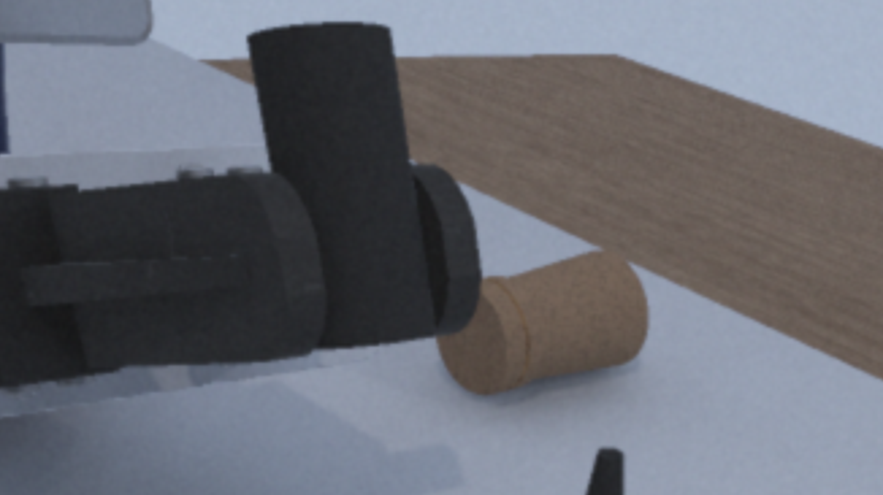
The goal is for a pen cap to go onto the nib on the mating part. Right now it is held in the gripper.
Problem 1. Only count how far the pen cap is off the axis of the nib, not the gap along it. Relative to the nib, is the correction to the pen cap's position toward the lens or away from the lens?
Away from the lens

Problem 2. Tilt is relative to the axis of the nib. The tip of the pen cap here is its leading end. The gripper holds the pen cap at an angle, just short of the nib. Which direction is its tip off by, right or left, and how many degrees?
Right, 12 degrees

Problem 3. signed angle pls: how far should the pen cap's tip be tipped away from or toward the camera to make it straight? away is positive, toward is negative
+17°

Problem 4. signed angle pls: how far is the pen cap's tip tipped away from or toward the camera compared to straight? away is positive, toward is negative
-17°

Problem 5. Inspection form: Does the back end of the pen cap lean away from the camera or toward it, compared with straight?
The back end leans 17° away from the camera.

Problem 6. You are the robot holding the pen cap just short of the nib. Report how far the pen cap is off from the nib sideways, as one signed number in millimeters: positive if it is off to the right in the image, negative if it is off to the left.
-29.5 mm

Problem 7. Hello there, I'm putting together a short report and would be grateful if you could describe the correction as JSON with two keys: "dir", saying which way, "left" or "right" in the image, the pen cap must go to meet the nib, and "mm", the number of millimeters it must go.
{"dir": "right", "mm": 29.5}
